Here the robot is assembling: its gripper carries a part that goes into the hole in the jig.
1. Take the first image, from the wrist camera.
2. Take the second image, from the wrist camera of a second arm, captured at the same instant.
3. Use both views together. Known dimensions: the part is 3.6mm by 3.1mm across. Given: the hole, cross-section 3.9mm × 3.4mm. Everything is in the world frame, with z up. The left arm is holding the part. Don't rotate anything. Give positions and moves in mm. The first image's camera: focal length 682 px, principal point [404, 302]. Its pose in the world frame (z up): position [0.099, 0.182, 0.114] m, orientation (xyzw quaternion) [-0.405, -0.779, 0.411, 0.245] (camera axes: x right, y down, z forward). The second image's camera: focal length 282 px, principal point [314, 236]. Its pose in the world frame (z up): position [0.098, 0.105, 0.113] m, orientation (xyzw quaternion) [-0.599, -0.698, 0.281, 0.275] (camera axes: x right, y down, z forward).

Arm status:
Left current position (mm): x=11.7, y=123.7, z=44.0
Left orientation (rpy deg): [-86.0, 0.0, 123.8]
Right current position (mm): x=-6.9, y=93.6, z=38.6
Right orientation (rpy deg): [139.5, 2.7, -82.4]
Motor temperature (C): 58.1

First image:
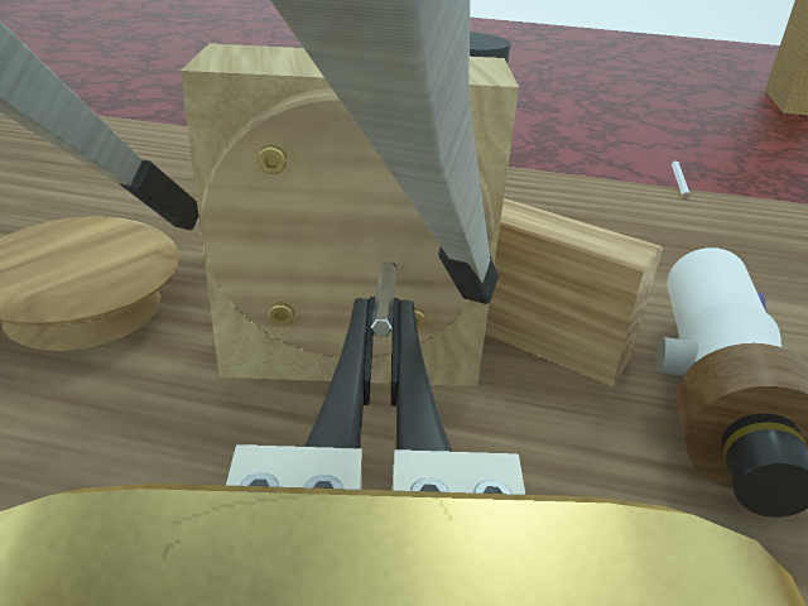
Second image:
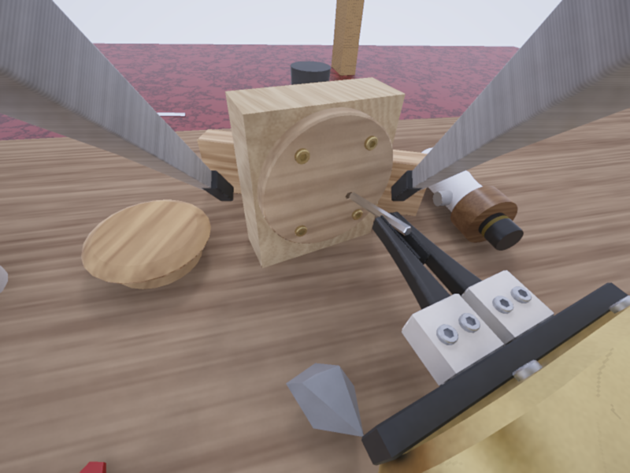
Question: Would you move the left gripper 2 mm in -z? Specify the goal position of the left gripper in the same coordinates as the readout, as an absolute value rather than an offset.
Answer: x=11.7, y=123.7, z=42.0
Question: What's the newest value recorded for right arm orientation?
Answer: [139.5, 2.7, -82.4]
